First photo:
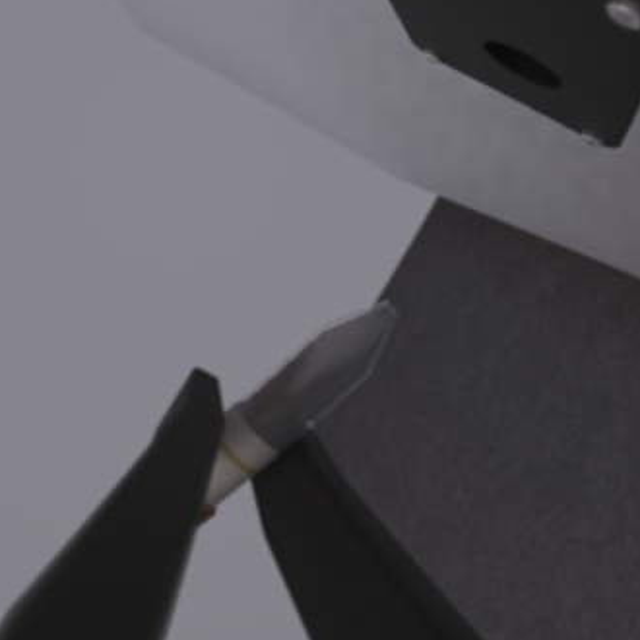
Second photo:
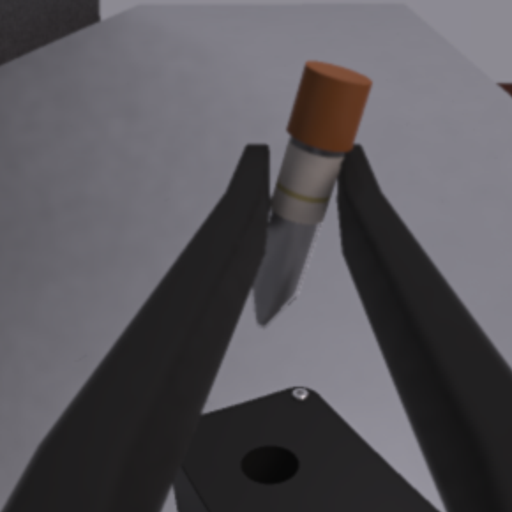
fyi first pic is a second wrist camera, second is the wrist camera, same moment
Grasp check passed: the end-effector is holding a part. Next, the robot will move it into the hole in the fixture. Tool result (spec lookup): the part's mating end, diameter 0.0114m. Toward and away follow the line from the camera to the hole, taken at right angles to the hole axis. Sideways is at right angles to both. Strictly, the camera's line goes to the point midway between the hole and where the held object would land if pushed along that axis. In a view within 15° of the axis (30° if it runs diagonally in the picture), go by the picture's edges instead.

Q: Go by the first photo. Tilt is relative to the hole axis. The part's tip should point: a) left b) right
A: a
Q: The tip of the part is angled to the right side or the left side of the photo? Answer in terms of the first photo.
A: It is angled to the right side.
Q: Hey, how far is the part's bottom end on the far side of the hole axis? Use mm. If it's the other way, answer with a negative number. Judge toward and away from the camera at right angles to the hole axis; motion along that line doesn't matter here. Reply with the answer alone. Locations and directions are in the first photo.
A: +0.5
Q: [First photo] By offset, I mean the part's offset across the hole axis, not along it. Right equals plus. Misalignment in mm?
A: 0.6 mm
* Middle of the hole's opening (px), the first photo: x=522, y=65
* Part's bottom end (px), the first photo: x=392, y=306
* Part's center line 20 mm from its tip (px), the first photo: x=302, y=389
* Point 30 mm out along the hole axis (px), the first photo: x=435, y=225
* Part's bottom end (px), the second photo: x=261, y=325
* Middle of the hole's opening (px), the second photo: x=270, y=464
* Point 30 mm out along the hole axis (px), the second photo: x=266, y=376
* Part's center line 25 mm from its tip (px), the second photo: x=291, y=230
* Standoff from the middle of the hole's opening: 44.8 mm
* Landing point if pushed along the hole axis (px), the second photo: x=267, y=463
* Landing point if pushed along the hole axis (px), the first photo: x=525, y=67
